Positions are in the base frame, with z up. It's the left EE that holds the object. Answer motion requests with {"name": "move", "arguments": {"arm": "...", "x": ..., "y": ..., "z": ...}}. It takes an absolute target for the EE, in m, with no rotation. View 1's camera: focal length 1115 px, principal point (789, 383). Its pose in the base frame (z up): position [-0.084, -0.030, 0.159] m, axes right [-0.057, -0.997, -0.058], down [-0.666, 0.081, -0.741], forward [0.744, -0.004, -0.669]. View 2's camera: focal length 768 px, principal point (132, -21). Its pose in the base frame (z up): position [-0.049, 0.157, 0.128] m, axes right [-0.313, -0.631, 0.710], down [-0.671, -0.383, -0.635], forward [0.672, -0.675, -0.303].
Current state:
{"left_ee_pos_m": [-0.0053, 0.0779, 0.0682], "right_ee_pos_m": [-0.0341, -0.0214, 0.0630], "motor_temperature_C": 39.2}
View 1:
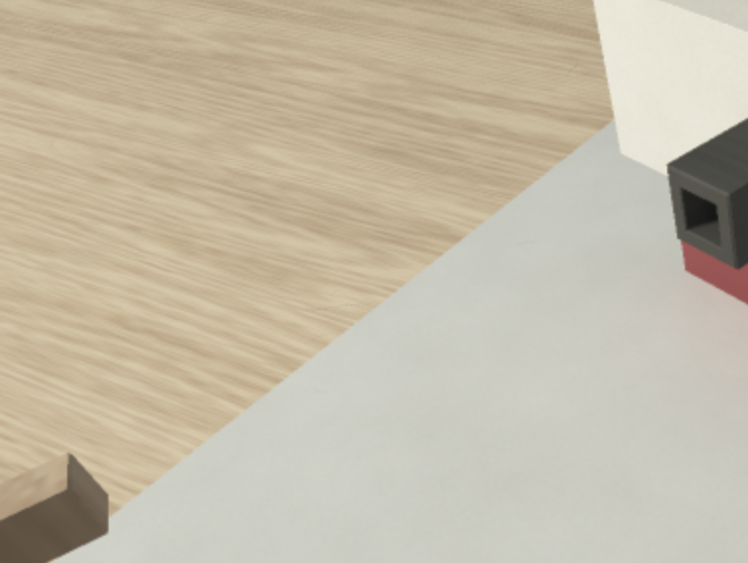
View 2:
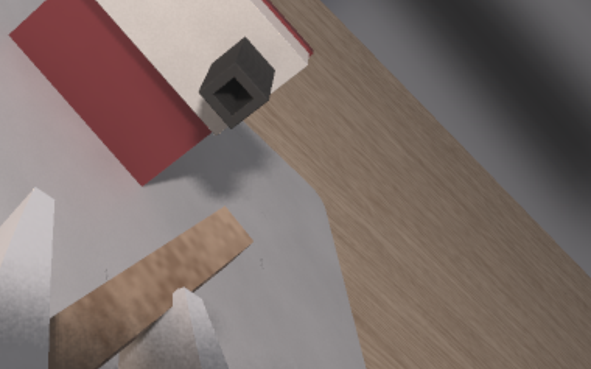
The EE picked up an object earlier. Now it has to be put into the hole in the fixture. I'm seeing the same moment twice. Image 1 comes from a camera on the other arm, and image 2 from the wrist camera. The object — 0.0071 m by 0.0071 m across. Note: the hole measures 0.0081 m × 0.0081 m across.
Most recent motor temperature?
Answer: 39.2 C
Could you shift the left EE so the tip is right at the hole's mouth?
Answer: {"name": "move", "arguments": {"arm": "left", "x": 0.0570, "y": 0.0130, "z": 0.0561}}
